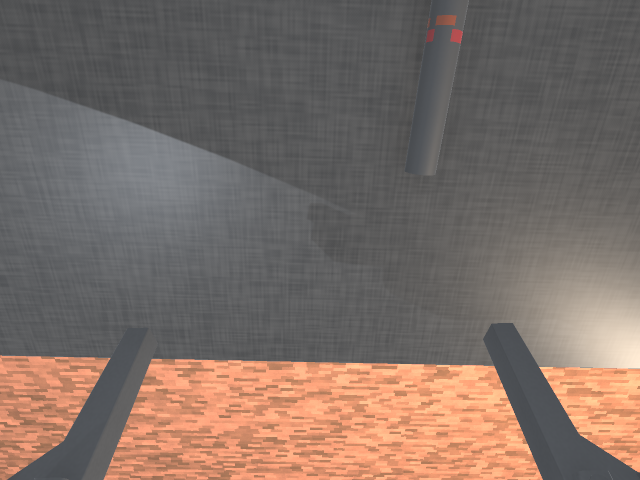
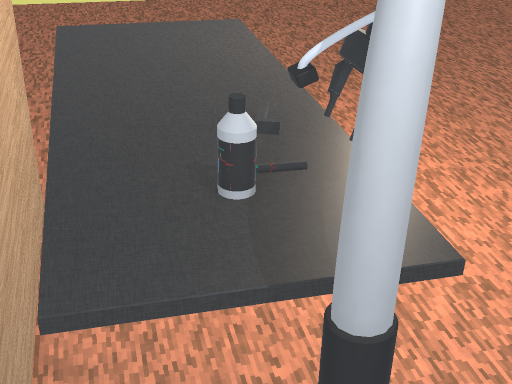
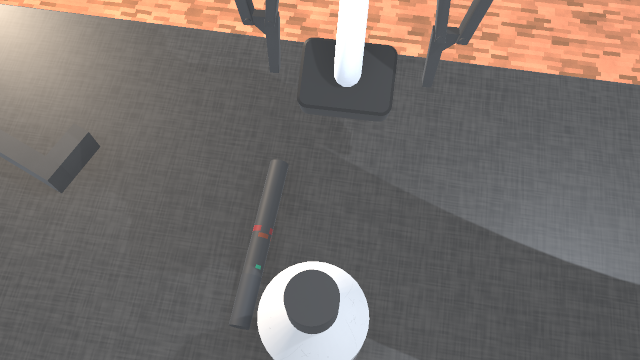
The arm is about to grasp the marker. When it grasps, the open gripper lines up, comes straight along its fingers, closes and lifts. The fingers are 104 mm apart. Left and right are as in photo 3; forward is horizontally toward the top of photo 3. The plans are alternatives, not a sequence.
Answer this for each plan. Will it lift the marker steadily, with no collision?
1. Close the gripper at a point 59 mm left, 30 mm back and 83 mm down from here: No
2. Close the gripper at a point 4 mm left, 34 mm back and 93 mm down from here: No
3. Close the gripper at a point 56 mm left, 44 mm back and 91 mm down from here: Yes
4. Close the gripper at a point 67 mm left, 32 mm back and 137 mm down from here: No
